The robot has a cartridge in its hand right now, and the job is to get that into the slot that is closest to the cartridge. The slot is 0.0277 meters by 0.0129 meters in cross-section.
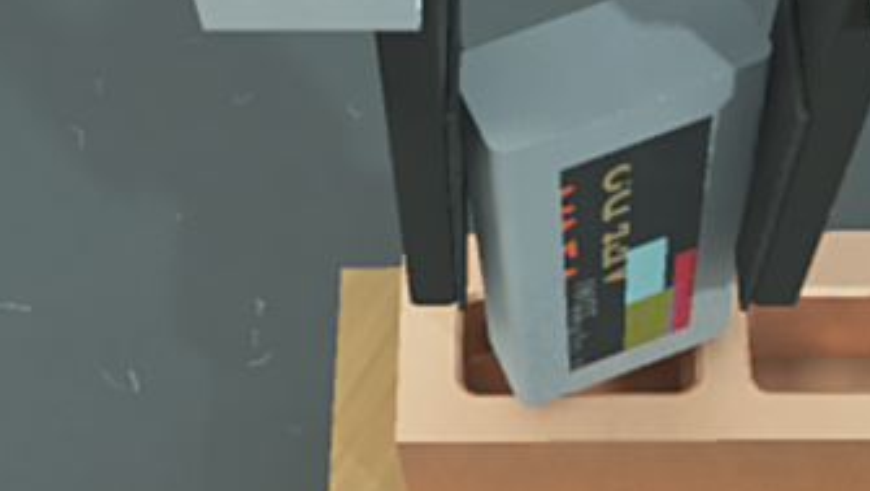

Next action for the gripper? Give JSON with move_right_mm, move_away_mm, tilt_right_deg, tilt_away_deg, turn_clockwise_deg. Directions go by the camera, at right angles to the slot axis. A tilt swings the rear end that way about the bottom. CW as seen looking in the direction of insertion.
{"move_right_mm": -3.5, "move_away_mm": -1.2, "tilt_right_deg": 3, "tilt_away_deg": -1, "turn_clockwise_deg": 22}

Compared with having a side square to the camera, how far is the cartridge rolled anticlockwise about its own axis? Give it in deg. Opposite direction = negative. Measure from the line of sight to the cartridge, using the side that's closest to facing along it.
24

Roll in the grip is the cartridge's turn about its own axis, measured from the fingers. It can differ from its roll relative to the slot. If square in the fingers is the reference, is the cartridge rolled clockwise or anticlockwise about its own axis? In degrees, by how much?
anticlockwise, 22°
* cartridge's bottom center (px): (608, 330)
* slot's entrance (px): (578, 342)
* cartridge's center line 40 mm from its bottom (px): (610, 108)
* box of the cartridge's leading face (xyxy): [485, 253, 732, 411]
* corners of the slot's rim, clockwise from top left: (461, 296), (692, 293), (698, 390), (460, 391)
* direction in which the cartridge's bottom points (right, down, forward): [0.06, 0.41, 0.91]
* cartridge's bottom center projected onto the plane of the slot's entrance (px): (608, 335)
